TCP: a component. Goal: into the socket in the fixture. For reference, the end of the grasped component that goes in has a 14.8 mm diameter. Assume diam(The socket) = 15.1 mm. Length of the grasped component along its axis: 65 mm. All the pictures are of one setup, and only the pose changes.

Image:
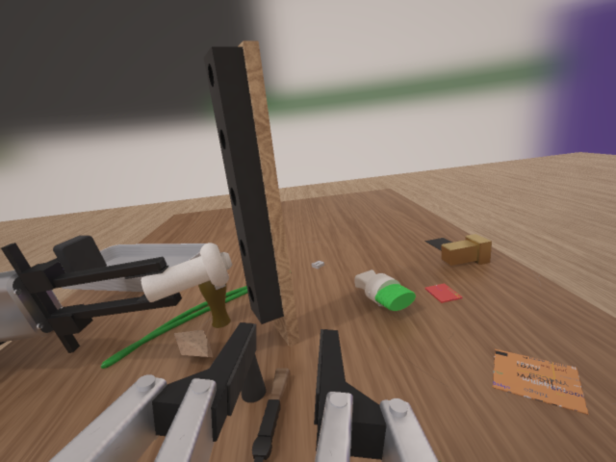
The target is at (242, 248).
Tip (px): (230, 259)
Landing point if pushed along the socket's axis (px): (245, 254)
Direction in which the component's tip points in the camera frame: [0.90, -0.34, 0.27]

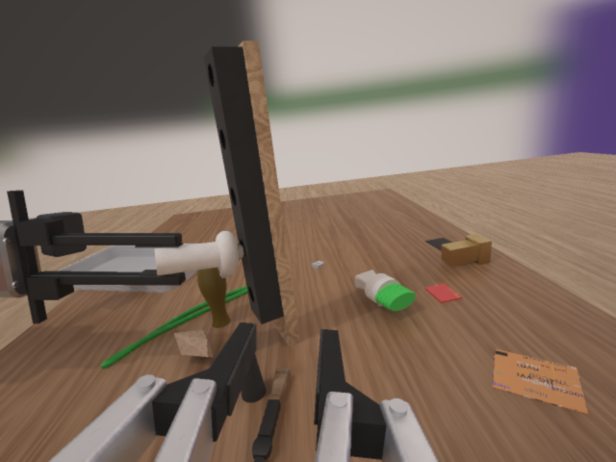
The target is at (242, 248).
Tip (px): (242, 251)
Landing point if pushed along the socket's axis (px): (243, 250)
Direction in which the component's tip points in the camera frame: [0.90, -0.10, 0.43]

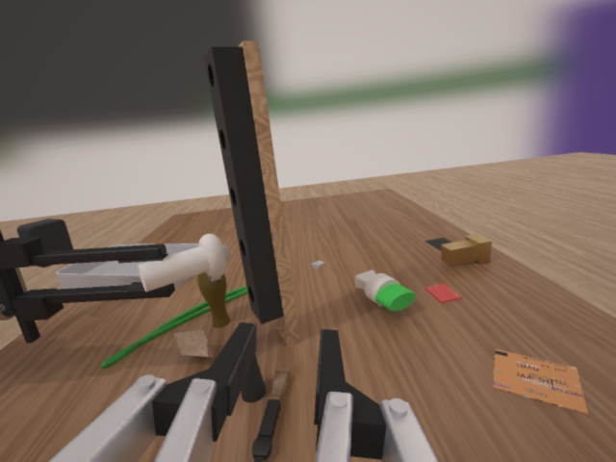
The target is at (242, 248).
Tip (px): (227, 251)
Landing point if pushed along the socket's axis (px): (242, 247)
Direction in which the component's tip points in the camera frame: [0.80, -0.26, 0.54]

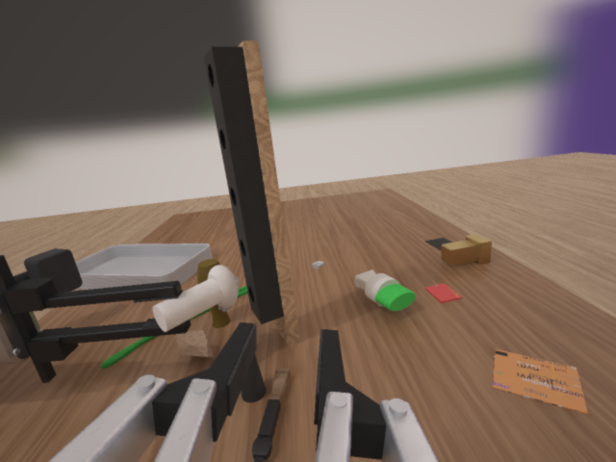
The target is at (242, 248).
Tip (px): (235, 280)
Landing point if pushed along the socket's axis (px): (248, 276)
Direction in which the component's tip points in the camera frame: [0.66, -0.31, 0.68]

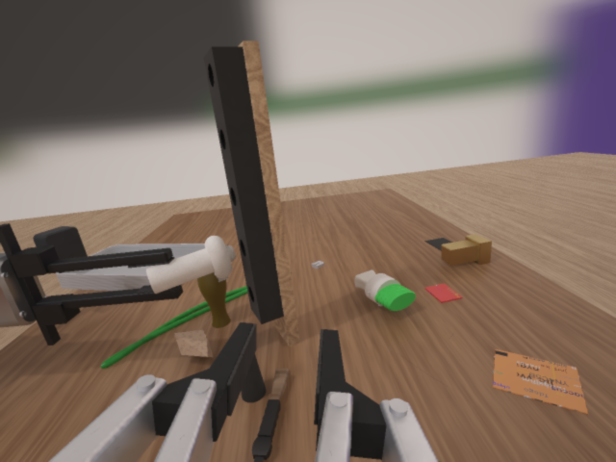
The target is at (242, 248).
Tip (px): (233, 251)
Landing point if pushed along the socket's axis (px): (242, 249)
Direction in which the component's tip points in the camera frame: [0.87, -0.32, 0.37]
